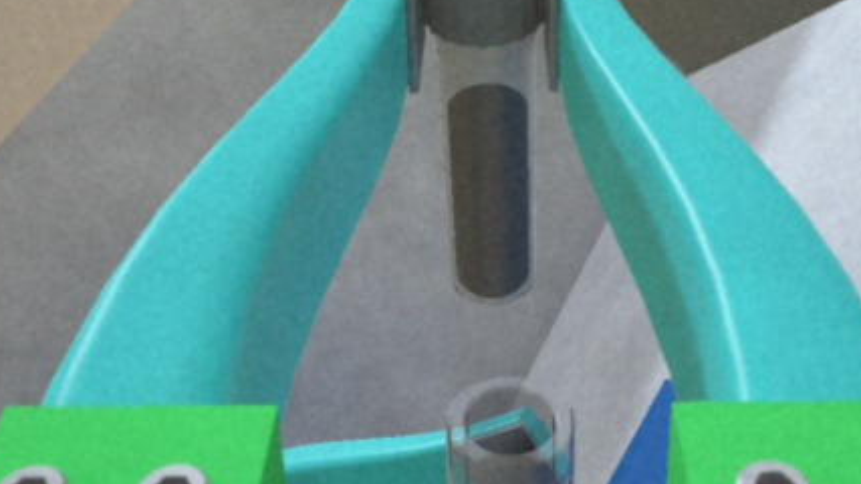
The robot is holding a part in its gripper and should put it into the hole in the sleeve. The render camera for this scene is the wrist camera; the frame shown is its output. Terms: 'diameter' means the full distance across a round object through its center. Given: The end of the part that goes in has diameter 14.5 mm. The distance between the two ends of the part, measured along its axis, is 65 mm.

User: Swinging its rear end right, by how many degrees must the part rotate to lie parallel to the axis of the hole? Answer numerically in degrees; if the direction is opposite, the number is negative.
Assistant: +1

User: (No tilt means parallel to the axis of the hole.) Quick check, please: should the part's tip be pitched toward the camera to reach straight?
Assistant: Yes

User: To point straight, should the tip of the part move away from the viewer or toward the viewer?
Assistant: toward

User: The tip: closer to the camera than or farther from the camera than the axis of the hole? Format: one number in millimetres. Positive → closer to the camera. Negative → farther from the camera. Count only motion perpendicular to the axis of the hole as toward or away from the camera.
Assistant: 0.0
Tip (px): [493, 276]
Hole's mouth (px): [510, 419]
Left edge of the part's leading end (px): [454, 277]
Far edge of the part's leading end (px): [493, 249]
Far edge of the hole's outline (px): [509, 387]
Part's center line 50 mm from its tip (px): [485, 32]
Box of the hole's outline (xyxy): [464, 387, 555, 452]
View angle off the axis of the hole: 48°
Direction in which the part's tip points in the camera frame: [0.03, 0.84, 0.54]
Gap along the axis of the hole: 30.4 mm
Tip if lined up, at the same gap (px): [509, 276]
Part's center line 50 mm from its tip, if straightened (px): [490, 3]
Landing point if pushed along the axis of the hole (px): [494, 419]
